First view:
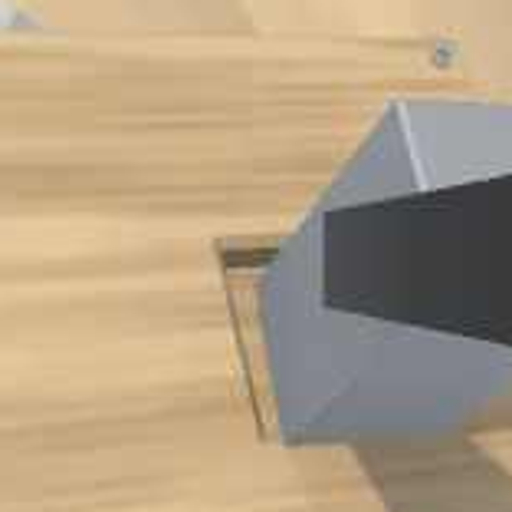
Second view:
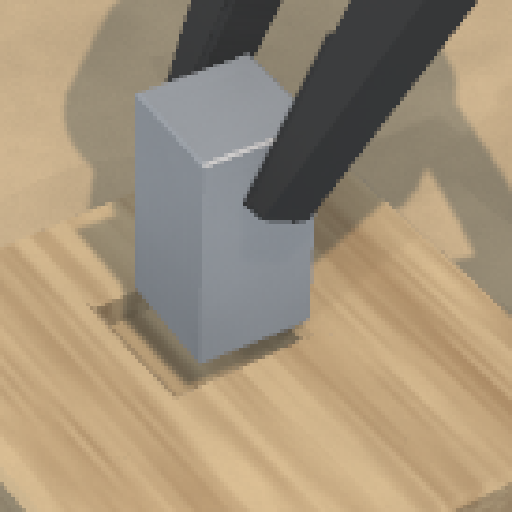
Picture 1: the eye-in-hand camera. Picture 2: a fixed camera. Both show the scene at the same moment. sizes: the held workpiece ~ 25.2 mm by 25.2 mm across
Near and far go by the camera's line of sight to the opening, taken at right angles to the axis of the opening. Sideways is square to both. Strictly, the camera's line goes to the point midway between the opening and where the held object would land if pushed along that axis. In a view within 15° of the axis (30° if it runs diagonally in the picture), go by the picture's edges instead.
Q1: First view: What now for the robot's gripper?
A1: Turn the held workpiece 3.4° counterclockwise, as seen from its tail end. Shift the held workpiece 4.7 mm left and 3.3 mm away from the camera. Then guide it straight in.
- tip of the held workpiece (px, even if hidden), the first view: [345, 362]
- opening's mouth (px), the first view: [335, 327]
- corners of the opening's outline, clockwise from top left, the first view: [224, 245], [393, 236], [446, 409], [268, 430]
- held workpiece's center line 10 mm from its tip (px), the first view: [372, 335]
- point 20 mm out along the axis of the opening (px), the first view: [391, 268]
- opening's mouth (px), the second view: [197, 317]
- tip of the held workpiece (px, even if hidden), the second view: [221, 306]
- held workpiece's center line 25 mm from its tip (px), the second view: [224, 211]
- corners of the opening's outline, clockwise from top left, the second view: [94, 302], [217, 249], [301, 332], [176, 389]
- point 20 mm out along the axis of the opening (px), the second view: [199, 241]
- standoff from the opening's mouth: 0.2 mm
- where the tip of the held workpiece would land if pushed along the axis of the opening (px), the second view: [221, 306]
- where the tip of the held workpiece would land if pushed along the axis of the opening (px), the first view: [344, 362]
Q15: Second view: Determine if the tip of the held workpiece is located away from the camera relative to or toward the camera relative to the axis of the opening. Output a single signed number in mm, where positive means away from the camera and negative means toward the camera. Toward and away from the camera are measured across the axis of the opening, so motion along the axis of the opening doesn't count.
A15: +3.3
